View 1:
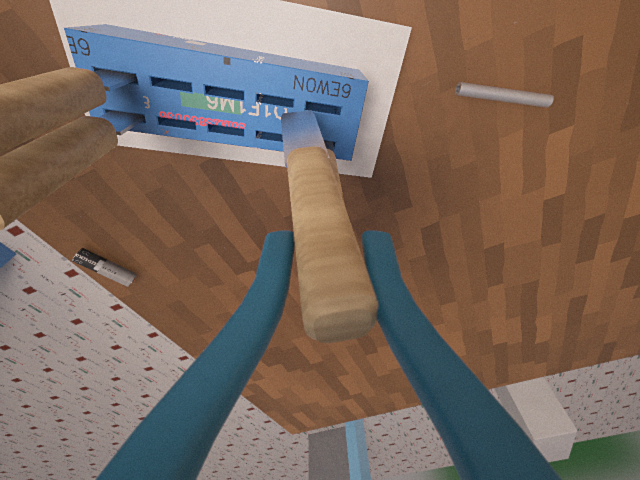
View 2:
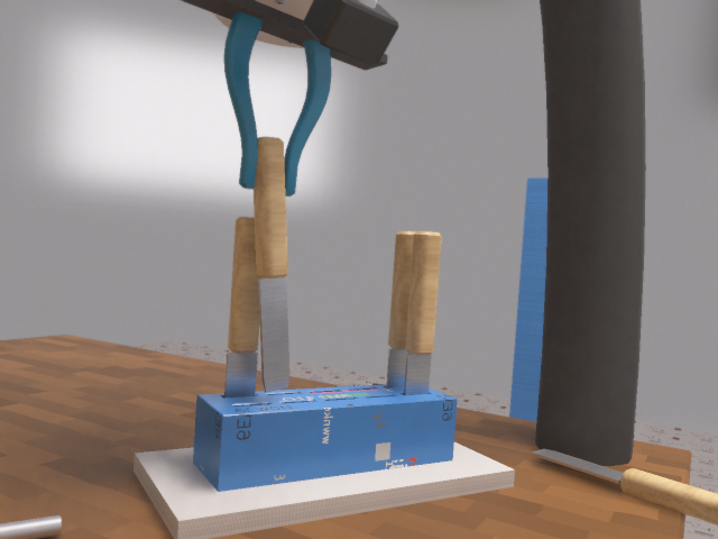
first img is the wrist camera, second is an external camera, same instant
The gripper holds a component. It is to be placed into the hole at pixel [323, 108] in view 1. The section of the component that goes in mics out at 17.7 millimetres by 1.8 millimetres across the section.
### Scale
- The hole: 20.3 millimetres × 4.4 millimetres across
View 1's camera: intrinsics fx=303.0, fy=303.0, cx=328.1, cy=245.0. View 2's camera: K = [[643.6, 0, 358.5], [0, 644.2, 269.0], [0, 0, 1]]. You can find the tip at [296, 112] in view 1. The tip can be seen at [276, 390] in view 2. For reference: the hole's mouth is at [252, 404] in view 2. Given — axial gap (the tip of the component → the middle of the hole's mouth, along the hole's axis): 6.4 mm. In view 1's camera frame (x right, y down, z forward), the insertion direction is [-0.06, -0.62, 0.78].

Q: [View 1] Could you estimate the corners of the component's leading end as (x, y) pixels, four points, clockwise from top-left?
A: [282, 113], [310, 110], [310, 111], [283, 115]

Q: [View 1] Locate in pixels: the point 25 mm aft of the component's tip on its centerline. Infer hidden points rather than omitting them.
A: [300, 128]

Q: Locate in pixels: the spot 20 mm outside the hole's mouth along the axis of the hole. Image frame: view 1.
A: [325, 118]

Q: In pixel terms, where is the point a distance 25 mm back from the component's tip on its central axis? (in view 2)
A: [275, 345]

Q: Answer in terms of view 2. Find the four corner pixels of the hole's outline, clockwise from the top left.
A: [233, 404], [268, 402], [271, 404], [235, 406]

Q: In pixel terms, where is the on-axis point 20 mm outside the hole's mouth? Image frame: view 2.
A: [254, 367]

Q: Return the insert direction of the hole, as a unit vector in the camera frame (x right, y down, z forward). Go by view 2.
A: [-0.07, 1.00, 0.03]

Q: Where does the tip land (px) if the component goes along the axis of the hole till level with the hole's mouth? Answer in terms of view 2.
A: [275, 401]

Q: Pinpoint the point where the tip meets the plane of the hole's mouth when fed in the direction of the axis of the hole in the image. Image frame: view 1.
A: [297, 109]

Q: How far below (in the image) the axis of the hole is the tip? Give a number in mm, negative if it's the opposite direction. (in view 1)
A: +0.2

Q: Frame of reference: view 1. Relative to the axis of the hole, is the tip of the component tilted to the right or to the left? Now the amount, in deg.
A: 5.2° left

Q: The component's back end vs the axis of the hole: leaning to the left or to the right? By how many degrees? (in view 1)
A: 5.2° right

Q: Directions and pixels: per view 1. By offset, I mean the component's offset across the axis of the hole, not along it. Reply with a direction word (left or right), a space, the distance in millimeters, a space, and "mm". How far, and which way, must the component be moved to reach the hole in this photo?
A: right 14.9 mm

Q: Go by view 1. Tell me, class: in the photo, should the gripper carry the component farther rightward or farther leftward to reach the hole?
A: It should carry it farther rightward.

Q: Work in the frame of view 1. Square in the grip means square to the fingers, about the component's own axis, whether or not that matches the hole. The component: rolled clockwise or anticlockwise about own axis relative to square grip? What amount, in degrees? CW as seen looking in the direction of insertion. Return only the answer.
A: 3.8° anticlockwise

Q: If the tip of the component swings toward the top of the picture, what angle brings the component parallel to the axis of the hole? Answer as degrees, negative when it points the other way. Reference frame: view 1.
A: -2.5

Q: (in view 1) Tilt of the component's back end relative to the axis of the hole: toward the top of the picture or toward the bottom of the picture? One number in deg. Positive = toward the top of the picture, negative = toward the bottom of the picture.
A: -2.5

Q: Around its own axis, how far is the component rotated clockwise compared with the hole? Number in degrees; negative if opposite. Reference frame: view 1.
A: -13.3

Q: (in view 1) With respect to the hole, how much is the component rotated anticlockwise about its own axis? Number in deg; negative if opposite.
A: +13.3

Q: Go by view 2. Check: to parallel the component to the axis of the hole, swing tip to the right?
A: No

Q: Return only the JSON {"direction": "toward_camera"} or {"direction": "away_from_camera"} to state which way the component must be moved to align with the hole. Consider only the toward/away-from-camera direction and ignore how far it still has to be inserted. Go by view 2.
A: {"direction": "toward_camera"}
